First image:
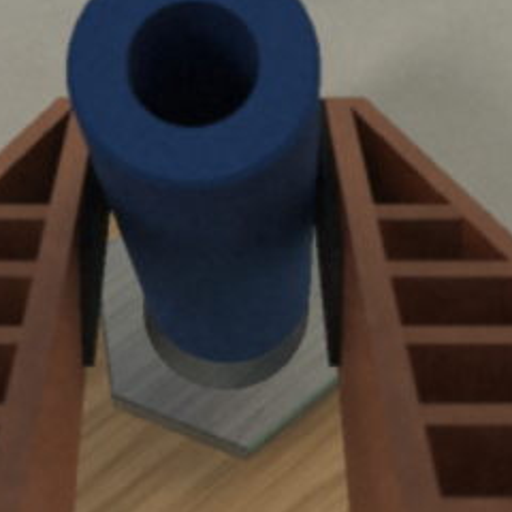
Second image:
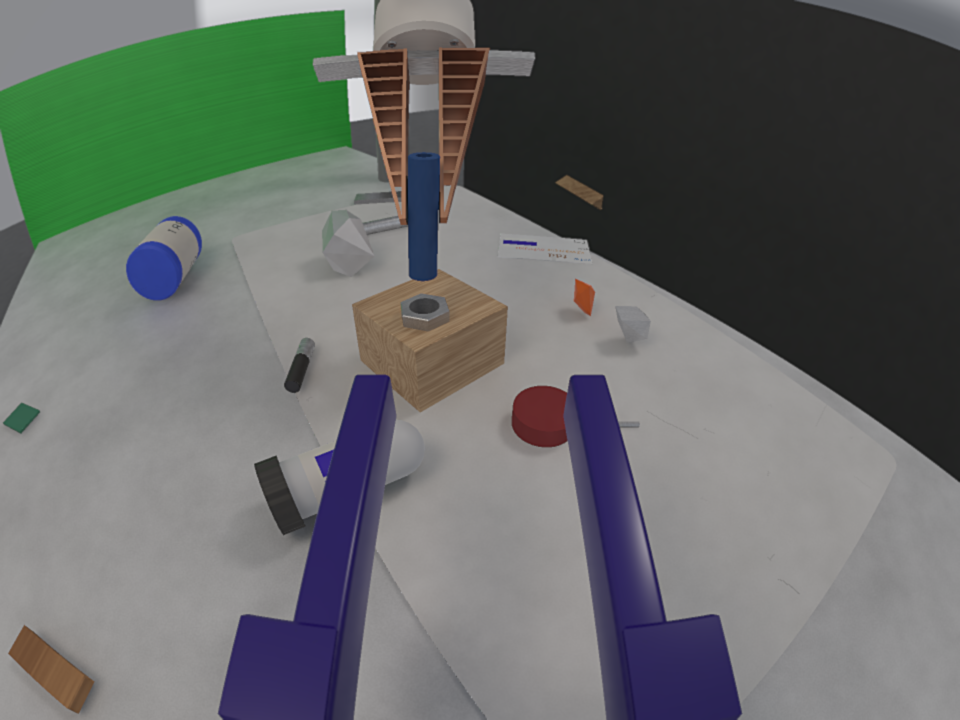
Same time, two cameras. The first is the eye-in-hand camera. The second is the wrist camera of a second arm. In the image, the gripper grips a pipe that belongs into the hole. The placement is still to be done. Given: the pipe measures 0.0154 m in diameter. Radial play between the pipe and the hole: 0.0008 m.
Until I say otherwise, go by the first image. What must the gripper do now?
Swing the pipe's top 2° right, pivoting on its tip. Move the pipe 1 mm up in the image. Then slide it straight in.
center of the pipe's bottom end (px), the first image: (227, 279)
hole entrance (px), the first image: (226, 306)
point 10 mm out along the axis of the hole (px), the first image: (226, 285)
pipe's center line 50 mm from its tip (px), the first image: (203, 129)
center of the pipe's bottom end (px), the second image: (422, 274)
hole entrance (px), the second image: (424, 305)
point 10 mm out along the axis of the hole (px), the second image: (423, 290)
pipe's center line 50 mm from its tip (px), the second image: (423, 184)
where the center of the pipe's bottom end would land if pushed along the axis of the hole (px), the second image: (424, 304)
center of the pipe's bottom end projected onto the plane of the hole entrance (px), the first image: (226, 318)

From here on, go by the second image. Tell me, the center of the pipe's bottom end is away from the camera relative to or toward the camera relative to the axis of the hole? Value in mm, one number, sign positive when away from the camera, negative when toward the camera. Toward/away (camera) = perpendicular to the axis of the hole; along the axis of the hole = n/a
1

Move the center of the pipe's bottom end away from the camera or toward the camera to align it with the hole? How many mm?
toward, 1 mm

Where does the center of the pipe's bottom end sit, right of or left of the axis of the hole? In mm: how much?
0 mm
